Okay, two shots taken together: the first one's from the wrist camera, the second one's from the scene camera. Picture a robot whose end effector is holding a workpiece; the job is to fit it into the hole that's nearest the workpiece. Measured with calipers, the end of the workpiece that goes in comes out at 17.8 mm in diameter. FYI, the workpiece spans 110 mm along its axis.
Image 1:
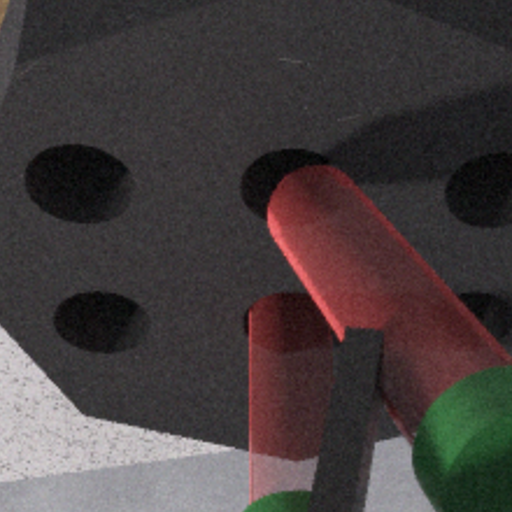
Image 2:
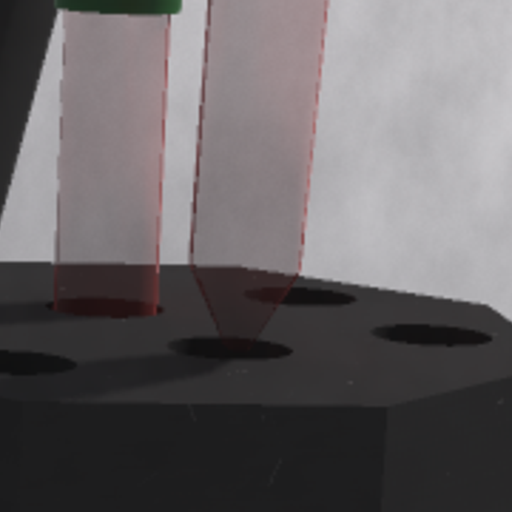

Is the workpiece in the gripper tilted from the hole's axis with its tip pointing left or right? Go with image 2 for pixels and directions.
left
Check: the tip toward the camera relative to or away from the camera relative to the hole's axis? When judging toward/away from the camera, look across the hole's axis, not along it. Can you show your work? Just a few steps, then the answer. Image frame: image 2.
Image 2: tip at [237, 343], hole at [229, 348]
Image 1: tip at [293, 183], hole at [292, 188]
Let g be the gap along the axis, d the offset away from image 2's camera, and s the offset to the right in image 2
s ≈ 1.3 mm
In image 2 it looks 0.8 mm out along the axis: 0.98 g + 0.18 d = 0.8
In image 1 it looks 0.1 mm across the axis (right is positive): -0.58 d - 0.82 s = 0.1
Solving: g = 1.2 mm, d = -2.0 mm
=> toward
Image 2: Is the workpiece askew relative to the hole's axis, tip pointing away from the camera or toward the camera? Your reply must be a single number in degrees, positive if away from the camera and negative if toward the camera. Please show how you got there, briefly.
If it were straight, the workpiece would be seen about 80° from end-on
It's seen about 53° from end-on
Its back end leans 80 - 53 = 27° toward the camera, so its tip points away from the camera
=> 27
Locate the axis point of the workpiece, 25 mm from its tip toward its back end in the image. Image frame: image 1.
[329, 230]
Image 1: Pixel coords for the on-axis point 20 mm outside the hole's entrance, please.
[295, 263]
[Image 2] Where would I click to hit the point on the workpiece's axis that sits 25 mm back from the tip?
[249, 214]
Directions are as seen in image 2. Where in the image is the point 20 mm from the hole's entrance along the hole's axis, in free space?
[235, 224]
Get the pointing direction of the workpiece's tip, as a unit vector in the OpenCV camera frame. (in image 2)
[-0.04, 0.75, 0.66]
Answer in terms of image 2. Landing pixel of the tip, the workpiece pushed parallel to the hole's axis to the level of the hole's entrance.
[237, 350]
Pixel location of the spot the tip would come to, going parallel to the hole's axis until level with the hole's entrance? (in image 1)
[293, 179]
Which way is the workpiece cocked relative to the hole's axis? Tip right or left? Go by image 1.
left
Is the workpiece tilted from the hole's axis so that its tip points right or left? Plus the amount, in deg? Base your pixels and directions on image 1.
14° left
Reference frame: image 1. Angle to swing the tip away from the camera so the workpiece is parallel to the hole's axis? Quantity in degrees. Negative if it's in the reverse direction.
-23
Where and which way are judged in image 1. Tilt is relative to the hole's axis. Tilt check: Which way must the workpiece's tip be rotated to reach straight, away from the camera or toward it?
The tip must be rotated 23° toward the camera.
